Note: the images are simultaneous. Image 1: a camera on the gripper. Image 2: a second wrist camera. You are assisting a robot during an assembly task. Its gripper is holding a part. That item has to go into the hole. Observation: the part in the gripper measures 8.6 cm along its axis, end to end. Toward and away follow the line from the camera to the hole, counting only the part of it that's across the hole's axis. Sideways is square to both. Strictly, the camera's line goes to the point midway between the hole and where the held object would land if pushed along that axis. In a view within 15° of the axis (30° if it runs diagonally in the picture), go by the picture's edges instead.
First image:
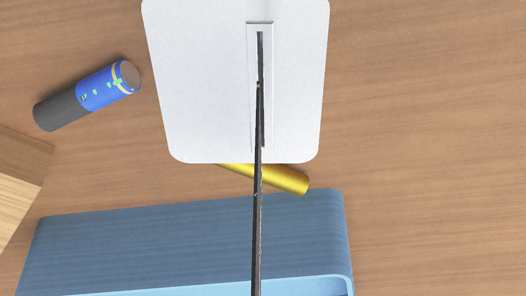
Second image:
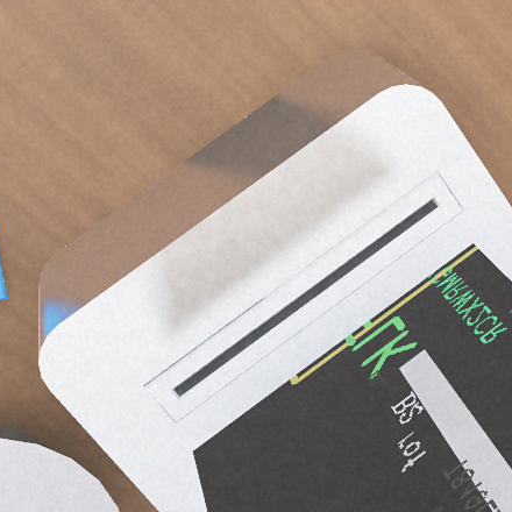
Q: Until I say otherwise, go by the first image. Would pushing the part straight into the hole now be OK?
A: Yes. It's lined up and straight, so push it straight in.
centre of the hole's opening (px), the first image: (261, 95)
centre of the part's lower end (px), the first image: (259, 142)
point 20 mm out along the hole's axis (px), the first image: (260, 136)
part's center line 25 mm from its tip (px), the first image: (258, 203)
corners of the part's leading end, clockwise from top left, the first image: (256, 83), (259, 83), (262, 190), (259, 190)
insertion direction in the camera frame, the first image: [0.01, -0.74, 0.67]
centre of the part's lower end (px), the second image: (335, 347)
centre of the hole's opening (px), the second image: (307, 297)
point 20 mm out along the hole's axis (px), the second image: (331, 340)
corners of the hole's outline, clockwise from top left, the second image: (176, 388), (430, 201), (436, 209), (182, 396)
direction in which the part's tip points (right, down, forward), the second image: [-0.29, -0.25, 0.92]
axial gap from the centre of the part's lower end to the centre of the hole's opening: 22.7 mm
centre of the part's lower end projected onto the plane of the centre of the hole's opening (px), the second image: (308, 298)
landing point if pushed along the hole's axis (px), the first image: (260, 95)
